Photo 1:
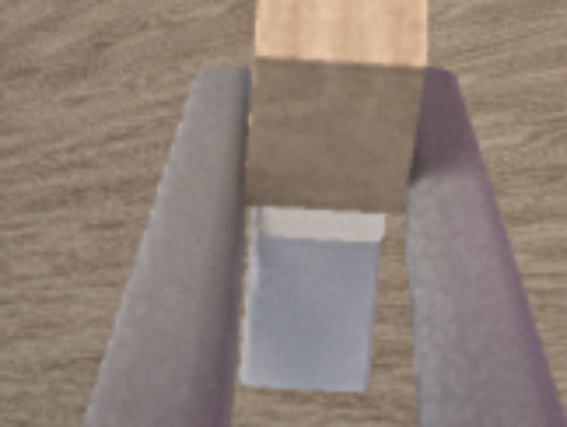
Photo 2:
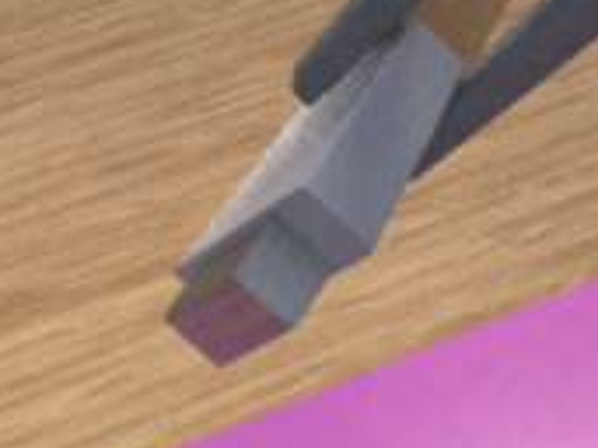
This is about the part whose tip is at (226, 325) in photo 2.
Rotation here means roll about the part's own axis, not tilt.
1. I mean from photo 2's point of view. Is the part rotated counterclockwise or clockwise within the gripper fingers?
Counterclockwise
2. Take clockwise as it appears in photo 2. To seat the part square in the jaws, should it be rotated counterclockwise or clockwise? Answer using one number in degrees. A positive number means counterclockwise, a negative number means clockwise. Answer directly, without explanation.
-2.8
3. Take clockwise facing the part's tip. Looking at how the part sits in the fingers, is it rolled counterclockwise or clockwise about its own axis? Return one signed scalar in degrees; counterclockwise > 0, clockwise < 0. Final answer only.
2.8
